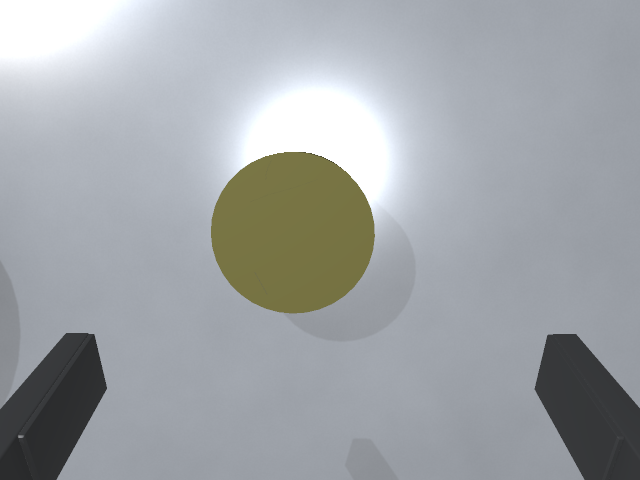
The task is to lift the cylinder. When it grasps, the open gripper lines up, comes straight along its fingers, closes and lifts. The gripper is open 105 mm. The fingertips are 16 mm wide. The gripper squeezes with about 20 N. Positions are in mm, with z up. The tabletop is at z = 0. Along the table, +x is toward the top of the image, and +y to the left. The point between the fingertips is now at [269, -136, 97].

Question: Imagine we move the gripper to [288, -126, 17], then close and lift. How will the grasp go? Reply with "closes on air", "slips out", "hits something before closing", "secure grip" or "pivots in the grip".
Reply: secure grip

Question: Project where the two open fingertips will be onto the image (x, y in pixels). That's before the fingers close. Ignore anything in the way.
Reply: [159, 229] and [428, 229]

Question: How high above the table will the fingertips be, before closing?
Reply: 17 mm

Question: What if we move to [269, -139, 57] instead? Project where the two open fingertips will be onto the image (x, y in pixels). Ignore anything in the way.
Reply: [166, 308] and [495, 309]

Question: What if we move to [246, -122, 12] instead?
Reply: [161, 328] and [413, 328]
